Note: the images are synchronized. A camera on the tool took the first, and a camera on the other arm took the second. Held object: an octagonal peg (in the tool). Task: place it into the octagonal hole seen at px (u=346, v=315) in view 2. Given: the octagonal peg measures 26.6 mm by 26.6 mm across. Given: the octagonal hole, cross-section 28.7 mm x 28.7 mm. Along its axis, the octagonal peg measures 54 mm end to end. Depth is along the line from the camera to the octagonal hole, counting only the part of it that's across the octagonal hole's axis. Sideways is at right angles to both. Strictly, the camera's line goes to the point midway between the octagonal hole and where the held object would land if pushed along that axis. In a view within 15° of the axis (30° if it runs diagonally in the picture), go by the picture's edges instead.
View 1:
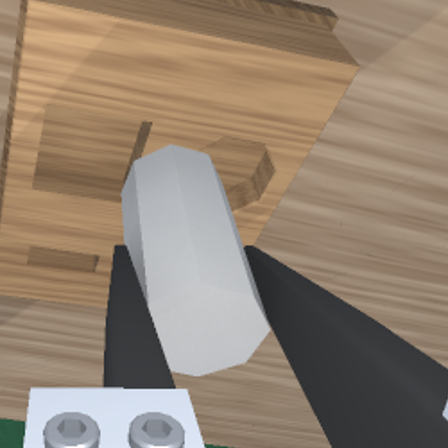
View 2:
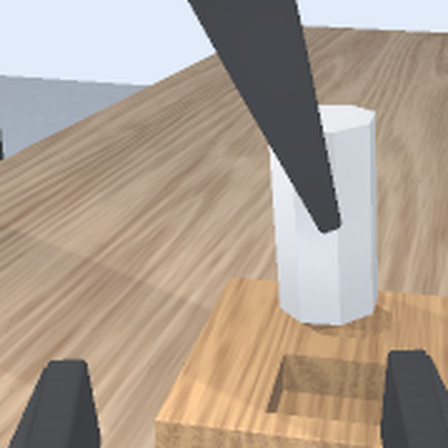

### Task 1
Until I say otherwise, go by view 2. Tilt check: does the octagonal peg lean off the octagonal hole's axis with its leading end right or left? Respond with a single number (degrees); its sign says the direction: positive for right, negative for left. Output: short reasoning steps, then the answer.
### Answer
Leading end at (329, 301)
50 mm back along its center line: (322, 134)
If it were straight, that would be at (338, 132)
The difference has a component of 15.7 px left
At about 3.78 px/mm, that's 15.7 / 3.78 = 4.2 mm
Its back end leans asin(4.2 / 50) = 5° that way, so its leading end points right
Answer: 5

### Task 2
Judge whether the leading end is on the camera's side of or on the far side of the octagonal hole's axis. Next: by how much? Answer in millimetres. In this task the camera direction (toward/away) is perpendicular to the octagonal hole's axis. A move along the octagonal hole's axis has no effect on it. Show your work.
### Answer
View 2: leading end at (329, 301), octagonal hole at (346, 315)
View 1: leading end at (171, 188), octagonal hole at (225, 179)
Let g be the gap along the axis, d the offset away from view 2's camera, and s the offset to the right in view 2
s ≈ -5.3 mm
In view 2 it looks 3.5 mm out along the axis: 0.89 g + 0.45 d = 3.5
In view 1 it looks -14.9 mm across the axis (right is positive): 0.85 d - 0.53 s = -14.9
Solving: g = 14.5 mm, d = -20.8 mm
Answer: 20.8 mm to the camera's side

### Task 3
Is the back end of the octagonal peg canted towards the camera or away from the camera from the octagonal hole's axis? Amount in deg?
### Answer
2° towards

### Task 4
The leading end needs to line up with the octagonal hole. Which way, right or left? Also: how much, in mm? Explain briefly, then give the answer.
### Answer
Leading end at (329, 301), octagonal hole at (346, 315)
Gap along the axis ≈ 14.3 mm
Pushed straight in, it lands at (326, 345)
Its miss has a component of 17.3 px left
Scale that way ≈ 3.28 px/mm
Offset = 17.3 / 3.28 = 5.3 mm
Answer: 5.3 mm right
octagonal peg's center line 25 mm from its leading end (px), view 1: (182, 244)
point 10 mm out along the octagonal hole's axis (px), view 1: (232, 200)
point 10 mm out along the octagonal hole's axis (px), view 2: (347, 286)
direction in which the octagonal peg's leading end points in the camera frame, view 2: [0.07, 0.91, 0.40]
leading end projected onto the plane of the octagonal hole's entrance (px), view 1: (165, 159)

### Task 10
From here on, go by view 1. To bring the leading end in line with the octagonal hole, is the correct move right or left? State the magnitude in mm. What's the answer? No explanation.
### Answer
16.0 mm right

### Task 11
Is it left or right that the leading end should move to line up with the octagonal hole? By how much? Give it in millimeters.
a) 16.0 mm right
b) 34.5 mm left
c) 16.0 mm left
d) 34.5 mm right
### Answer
a

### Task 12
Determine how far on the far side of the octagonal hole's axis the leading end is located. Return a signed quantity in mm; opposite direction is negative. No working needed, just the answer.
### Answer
-14.3
